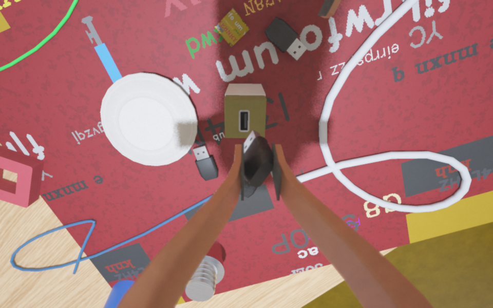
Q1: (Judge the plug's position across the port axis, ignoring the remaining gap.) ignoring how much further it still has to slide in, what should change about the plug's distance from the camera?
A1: make it closer
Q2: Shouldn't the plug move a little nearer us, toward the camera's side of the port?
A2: Yes
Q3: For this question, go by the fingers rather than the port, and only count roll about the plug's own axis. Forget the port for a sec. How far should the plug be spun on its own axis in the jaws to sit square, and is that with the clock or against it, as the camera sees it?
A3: 31.6 degrees against the clock
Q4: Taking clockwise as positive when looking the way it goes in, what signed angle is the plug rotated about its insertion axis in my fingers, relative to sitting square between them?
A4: 31.6°
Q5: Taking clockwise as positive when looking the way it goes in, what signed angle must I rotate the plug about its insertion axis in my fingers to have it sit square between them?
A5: -31.6°
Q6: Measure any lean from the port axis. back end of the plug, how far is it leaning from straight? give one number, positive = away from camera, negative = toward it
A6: +7.2°
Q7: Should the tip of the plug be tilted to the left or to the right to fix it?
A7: The tip should be tilted to the right.
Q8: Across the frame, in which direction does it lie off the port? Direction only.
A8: right
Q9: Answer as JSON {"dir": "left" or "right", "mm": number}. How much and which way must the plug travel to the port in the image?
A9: {"dir": "left", "mm": 3.4}
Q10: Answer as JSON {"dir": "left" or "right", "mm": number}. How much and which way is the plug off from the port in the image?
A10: {"dir": "right", "mm": 3.4}
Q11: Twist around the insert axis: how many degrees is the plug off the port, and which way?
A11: 30.5°, clockwise
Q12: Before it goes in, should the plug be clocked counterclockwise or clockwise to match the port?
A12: counterclockwise
